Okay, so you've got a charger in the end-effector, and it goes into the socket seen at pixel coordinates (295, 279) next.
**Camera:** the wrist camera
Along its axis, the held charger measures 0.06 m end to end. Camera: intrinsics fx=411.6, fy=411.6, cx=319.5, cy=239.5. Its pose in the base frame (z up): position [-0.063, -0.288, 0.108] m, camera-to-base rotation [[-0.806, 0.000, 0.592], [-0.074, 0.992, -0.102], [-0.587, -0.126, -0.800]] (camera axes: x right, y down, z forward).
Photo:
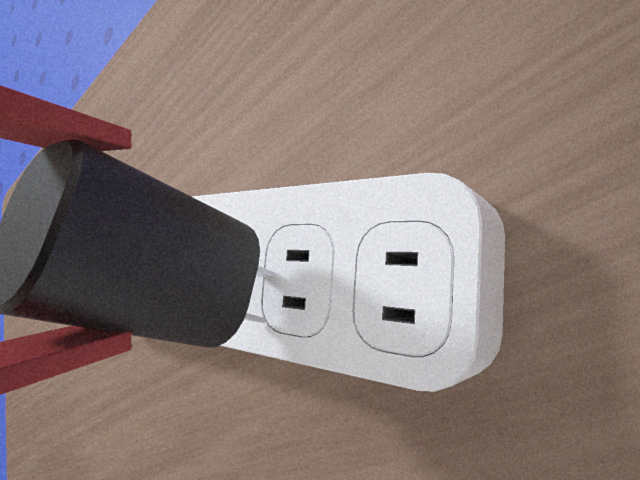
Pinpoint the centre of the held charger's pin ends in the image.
(263, 297)
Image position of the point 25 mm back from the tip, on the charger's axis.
(191, 274)
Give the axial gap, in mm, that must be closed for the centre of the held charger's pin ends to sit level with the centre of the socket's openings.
1.5 mm
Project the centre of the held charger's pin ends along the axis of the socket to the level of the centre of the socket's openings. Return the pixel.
(267, 297)
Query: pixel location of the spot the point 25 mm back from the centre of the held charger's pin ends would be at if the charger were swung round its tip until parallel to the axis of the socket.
(188, 295)
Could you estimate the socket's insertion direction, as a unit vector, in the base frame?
[0.00, 0.00, -1.00]
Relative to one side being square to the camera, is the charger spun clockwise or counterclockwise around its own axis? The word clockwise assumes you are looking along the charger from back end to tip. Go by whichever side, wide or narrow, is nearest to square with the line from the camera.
Counterclockwise
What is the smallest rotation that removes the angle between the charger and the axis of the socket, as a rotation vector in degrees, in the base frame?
[-12, 0, 0]
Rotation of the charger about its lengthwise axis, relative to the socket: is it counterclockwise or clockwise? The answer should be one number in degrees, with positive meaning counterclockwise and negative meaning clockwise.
0
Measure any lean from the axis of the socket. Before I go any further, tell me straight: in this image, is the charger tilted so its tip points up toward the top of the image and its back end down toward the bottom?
No
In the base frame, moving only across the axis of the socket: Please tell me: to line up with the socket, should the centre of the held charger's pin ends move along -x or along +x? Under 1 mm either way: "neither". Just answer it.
-x
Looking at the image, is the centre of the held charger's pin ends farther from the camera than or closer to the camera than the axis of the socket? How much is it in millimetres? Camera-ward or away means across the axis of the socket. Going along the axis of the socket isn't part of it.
10.1 mm farther
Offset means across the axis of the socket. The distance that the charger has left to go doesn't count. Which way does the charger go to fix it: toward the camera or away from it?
Toward the camera, 10.1 mm.
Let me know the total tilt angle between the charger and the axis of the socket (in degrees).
12
